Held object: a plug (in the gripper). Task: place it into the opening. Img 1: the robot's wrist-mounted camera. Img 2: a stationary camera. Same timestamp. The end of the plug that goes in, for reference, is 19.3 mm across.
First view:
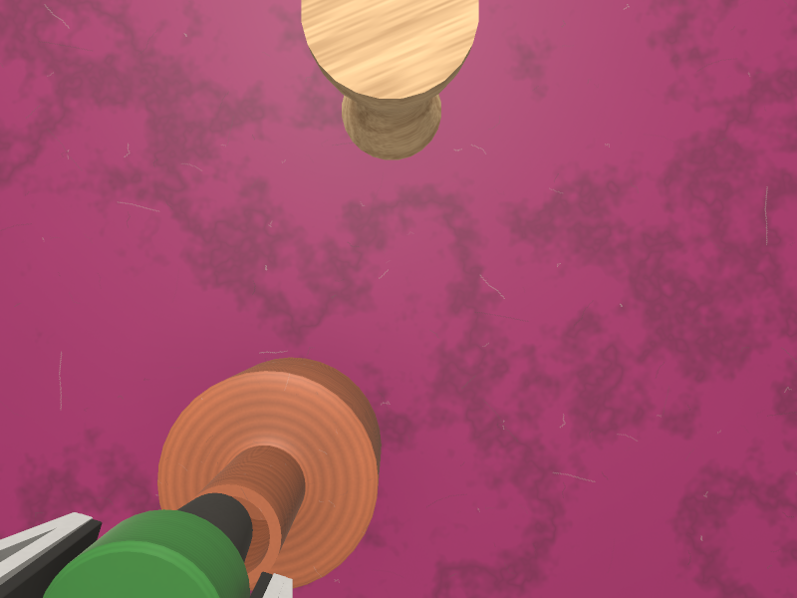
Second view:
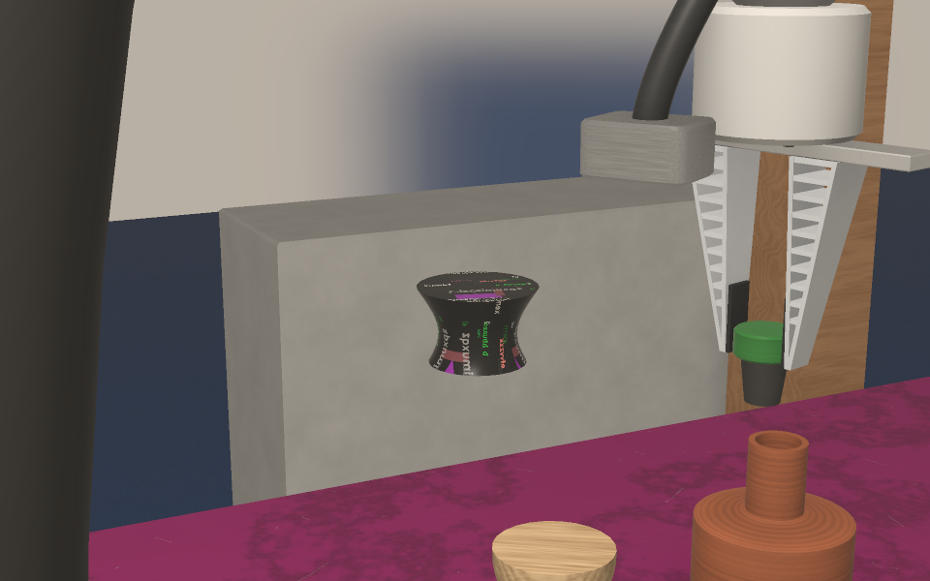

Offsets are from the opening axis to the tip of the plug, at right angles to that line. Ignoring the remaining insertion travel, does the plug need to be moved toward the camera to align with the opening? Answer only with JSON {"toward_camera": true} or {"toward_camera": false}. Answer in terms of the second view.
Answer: {"toward_camera": false}
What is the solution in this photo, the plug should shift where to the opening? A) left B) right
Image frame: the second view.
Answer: B
